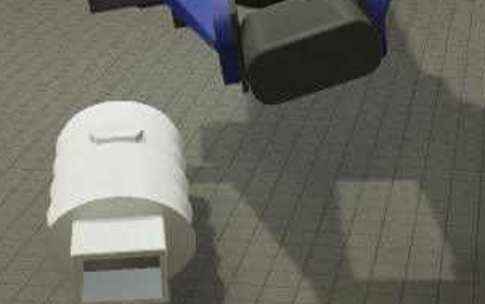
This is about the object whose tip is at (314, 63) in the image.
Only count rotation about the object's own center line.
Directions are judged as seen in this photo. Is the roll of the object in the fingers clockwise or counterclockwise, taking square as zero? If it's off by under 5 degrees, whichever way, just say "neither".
Counterclockwise

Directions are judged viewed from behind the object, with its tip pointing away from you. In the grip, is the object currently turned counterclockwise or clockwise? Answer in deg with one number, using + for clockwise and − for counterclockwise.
8

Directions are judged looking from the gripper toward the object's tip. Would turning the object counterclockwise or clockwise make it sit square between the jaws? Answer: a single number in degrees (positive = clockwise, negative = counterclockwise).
-8
